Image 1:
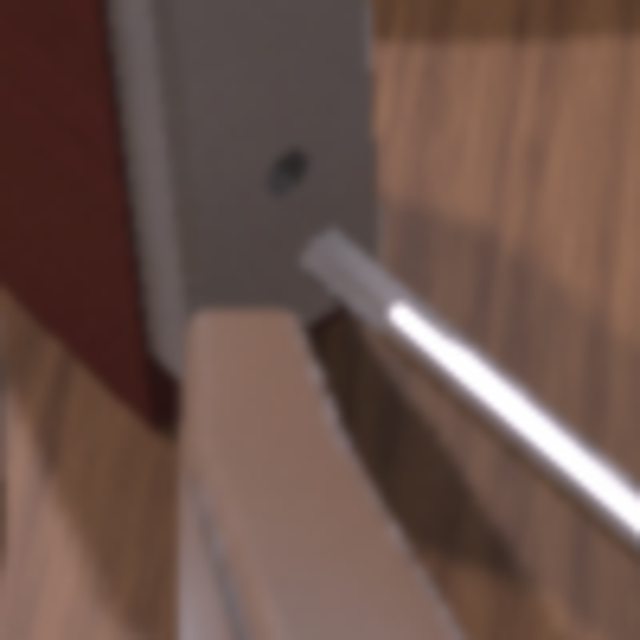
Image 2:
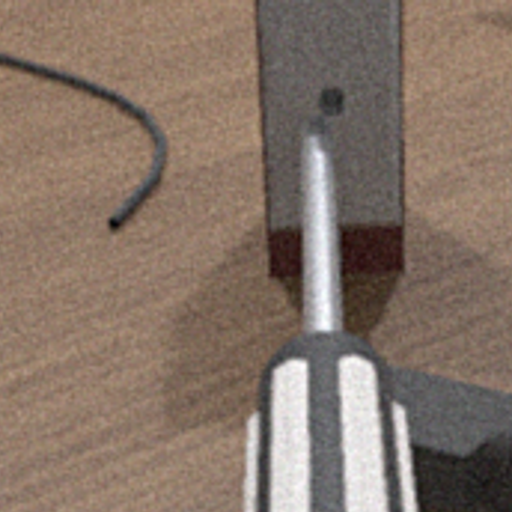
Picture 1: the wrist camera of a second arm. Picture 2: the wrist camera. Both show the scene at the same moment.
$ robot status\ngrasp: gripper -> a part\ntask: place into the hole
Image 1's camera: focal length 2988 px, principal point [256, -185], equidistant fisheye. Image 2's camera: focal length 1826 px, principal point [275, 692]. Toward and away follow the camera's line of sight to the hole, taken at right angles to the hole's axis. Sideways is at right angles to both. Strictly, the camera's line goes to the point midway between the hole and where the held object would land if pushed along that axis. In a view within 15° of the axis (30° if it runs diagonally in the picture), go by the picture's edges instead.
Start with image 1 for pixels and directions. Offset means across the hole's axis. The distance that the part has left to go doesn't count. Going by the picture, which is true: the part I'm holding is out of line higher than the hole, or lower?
lower

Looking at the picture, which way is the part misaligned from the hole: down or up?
Down
